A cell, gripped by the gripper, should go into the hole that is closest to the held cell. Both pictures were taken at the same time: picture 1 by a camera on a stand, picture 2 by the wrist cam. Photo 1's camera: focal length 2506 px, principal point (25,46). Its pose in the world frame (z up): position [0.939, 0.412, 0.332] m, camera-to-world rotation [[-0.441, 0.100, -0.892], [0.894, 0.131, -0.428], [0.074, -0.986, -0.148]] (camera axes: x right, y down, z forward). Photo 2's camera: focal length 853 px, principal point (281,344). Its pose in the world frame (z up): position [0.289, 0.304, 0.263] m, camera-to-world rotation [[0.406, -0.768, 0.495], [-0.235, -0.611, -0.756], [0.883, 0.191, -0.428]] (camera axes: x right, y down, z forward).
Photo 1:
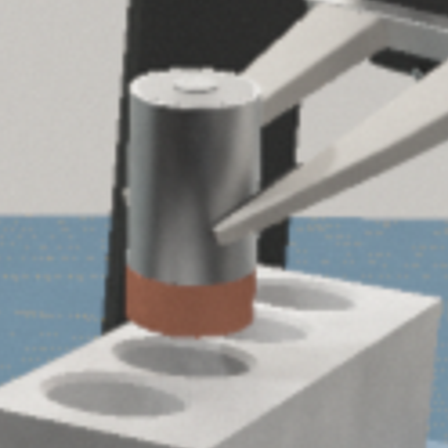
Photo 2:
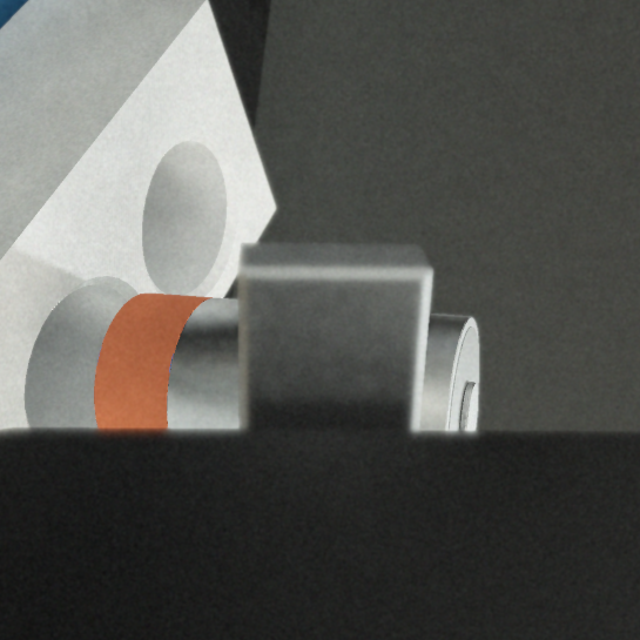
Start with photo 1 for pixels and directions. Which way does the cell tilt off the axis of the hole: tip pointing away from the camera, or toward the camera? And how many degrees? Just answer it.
Away, 7°
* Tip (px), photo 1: (190,315)
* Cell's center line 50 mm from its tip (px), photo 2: (399,408)
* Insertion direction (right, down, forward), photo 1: [-0.07, 0.99, 0.15]
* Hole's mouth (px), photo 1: (184,356)
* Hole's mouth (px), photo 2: (94,372)
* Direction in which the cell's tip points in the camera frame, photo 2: [-0.93, -0.08, 0.35]
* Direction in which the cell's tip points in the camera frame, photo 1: [-0.01, 0.96, 0.27]
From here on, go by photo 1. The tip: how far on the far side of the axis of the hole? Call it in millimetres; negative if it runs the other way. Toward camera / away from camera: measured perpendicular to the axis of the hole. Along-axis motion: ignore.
-1
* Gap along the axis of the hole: 11 mm
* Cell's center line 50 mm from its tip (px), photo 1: (194,129)
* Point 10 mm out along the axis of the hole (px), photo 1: (187,318)
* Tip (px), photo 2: (141,379)
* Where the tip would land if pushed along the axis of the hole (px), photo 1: (186,357)
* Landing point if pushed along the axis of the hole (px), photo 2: (94,367)
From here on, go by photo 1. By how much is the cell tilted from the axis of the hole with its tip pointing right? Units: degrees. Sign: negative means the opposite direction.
3
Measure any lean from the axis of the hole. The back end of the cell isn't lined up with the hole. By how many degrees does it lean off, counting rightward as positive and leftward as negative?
-3°
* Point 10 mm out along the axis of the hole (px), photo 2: (136,383)
